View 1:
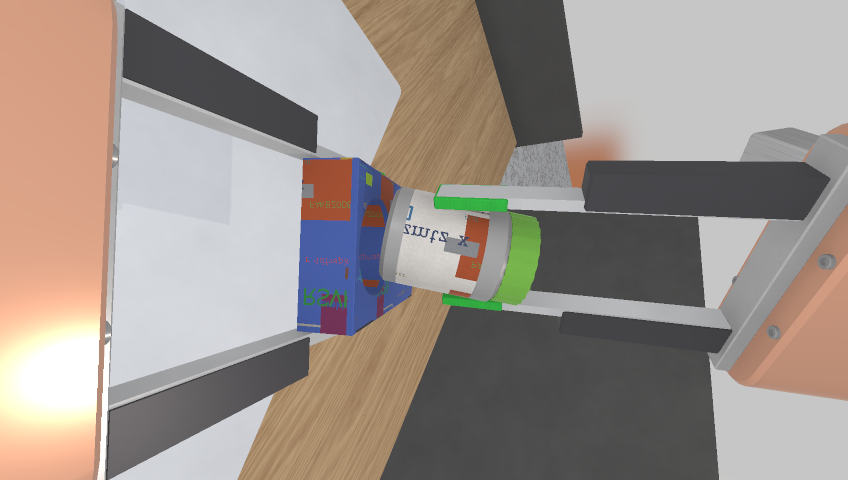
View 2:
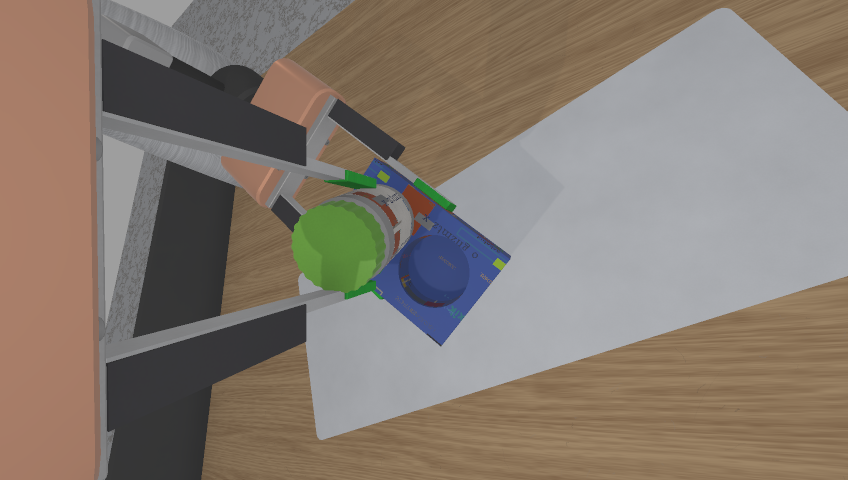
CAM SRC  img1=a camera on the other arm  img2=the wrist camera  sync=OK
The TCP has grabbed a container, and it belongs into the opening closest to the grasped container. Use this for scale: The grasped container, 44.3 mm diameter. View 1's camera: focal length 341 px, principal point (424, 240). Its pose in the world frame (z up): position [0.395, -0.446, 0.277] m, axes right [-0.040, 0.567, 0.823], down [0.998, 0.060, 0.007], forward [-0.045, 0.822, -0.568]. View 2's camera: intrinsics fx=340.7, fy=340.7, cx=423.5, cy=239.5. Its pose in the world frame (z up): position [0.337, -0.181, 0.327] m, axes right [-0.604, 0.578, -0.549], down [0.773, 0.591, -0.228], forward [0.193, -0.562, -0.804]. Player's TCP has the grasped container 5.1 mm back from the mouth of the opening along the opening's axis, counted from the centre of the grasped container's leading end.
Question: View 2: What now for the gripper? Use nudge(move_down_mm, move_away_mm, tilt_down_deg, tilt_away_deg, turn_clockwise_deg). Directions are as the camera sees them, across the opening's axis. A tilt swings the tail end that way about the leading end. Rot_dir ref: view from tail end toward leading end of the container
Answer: nudge(4.1, 5.7, -14, 3, 0)
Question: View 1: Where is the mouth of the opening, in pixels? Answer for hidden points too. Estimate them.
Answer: (377, 246)
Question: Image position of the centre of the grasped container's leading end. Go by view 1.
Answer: (389, 232)
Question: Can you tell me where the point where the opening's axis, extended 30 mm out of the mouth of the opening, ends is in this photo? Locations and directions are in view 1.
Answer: (441, 248)
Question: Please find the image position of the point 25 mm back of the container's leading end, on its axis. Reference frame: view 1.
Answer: (441, 243)
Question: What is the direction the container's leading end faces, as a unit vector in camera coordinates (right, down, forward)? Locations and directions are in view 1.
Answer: [-0.98, -0.21, 0.00]
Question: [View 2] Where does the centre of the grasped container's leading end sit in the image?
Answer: (380, 219)
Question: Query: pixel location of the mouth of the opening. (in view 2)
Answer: (375, 225)
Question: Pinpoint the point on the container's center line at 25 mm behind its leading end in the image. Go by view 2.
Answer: (365, 229)
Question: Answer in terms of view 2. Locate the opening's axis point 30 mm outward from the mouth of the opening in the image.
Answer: (353, 225)
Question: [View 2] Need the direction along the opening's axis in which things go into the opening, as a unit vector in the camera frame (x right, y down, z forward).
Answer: [0.26, -0.04, 0.96]
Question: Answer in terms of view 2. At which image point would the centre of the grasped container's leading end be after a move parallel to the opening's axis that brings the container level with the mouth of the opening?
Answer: (383, 219)
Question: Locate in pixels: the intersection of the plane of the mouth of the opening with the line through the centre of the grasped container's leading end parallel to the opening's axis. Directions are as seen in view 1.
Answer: (379, 232)
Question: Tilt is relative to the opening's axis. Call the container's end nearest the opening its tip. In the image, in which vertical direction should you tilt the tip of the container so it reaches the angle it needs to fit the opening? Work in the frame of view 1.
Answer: Down
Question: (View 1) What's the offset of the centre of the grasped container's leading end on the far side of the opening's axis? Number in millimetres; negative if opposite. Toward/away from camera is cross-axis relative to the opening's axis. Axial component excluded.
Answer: +2.4
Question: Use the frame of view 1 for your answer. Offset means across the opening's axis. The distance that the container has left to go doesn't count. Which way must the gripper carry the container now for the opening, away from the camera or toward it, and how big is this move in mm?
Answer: Toward the camera, 2.4 mm.
